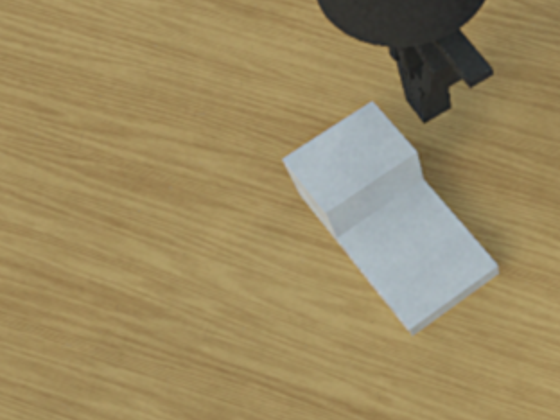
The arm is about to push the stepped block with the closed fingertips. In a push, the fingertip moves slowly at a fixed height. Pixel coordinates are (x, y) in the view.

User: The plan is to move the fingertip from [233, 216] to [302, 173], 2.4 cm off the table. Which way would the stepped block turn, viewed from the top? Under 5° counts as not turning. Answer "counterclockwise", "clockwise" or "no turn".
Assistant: clockwise
